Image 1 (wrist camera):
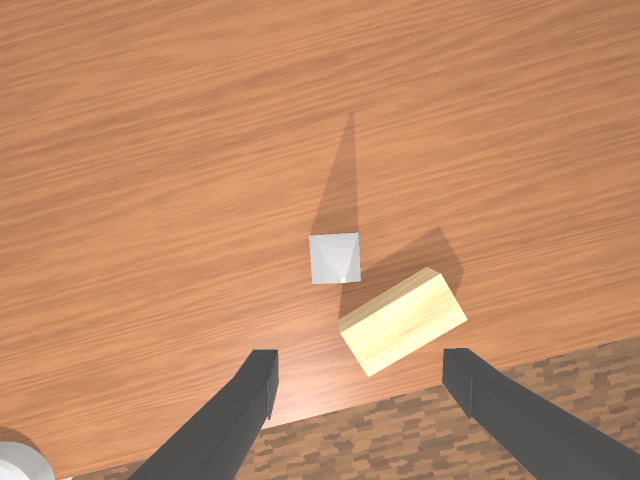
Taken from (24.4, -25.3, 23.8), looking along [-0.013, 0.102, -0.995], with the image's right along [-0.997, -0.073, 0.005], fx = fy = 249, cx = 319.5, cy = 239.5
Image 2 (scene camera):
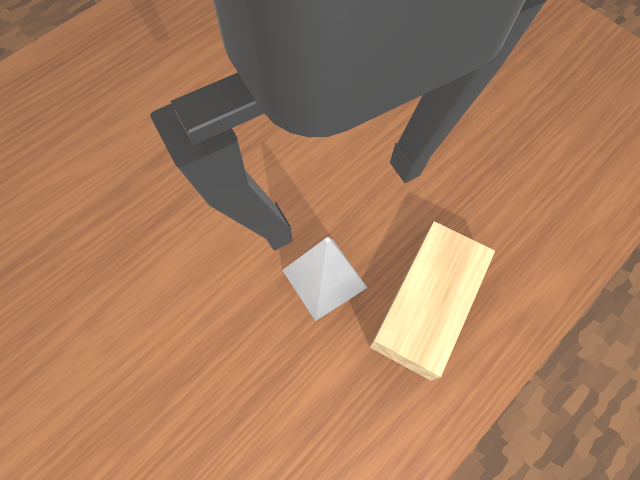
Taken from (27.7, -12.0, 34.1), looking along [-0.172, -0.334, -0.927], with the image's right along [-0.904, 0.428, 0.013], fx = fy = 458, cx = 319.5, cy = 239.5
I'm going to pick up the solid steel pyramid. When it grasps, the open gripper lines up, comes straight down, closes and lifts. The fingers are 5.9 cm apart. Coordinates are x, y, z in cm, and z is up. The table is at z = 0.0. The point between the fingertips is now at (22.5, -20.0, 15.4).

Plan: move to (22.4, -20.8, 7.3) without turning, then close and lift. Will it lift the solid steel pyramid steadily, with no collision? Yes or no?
Yes

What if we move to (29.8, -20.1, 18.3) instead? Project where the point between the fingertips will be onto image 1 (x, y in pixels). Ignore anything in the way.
(77, 417)

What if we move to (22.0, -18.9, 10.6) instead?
(354, 332)

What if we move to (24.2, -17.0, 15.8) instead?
(307, 449)

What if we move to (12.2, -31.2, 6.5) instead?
(505, 139)
